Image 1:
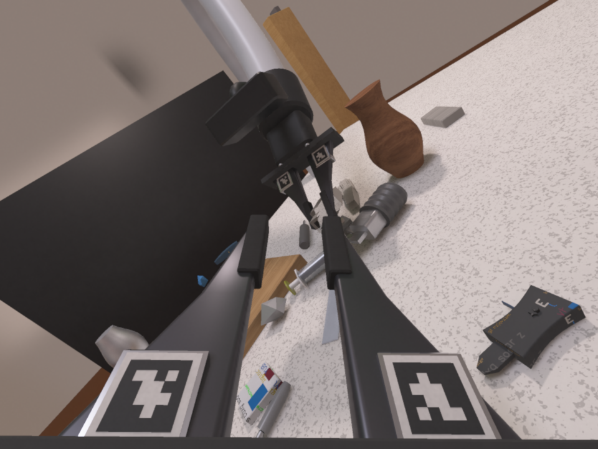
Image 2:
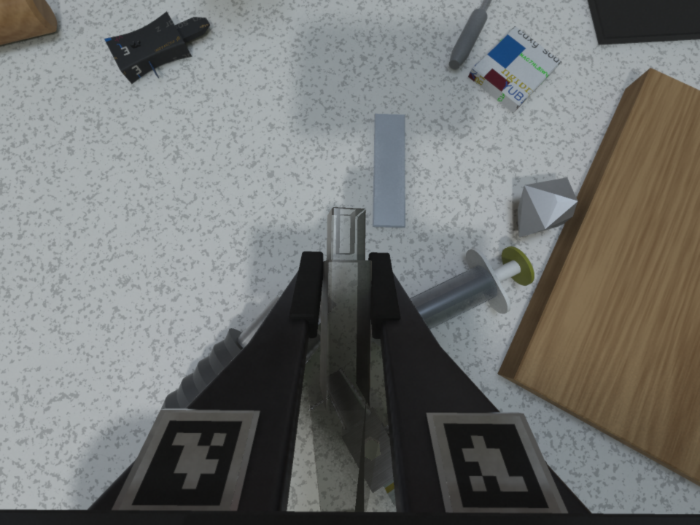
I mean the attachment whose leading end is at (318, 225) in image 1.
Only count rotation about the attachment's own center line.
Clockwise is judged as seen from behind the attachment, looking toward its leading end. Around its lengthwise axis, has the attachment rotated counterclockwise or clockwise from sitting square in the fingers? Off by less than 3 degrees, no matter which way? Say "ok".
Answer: Clockwise

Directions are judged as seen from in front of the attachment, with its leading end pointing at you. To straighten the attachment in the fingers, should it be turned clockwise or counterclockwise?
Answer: Clockwise

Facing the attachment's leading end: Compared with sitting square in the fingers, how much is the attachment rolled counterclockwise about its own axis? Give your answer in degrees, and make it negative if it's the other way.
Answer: 9

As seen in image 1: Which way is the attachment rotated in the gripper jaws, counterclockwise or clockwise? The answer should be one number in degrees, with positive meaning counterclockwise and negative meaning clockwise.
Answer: 9
